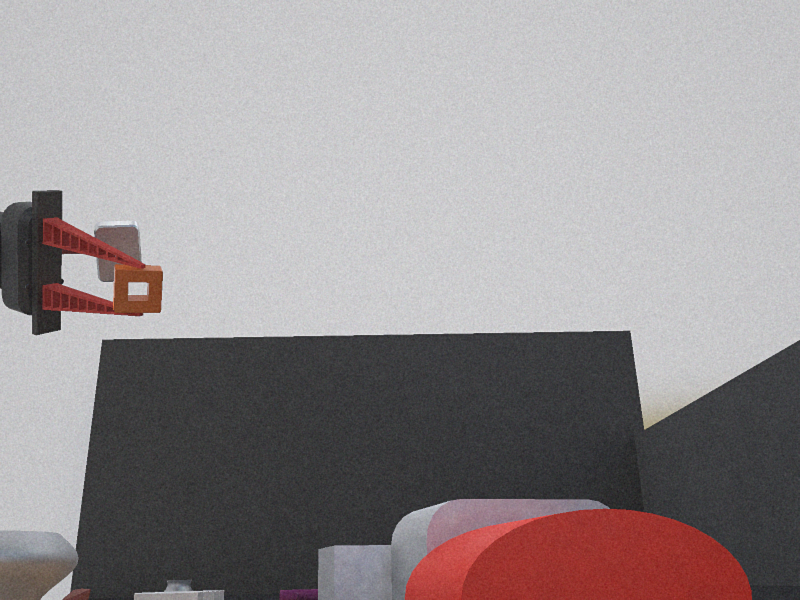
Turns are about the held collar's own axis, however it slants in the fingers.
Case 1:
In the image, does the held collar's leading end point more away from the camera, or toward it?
Toward
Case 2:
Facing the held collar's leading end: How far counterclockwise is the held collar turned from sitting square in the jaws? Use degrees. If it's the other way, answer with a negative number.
0
